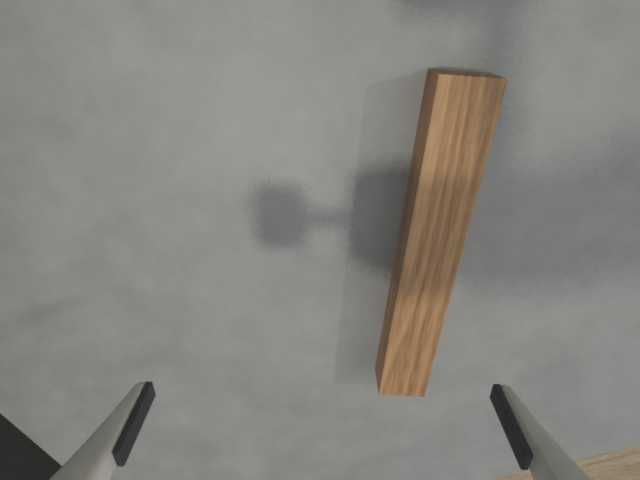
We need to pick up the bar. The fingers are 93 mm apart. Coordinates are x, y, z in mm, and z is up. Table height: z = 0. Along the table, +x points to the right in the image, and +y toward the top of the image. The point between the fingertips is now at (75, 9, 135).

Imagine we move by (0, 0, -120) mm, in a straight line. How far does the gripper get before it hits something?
About 114 mm

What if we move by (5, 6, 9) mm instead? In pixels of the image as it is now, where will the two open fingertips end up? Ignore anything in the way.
(158, 400) and (530, 402)

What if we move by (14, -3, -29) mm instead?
(226, 327) and (498, 328)
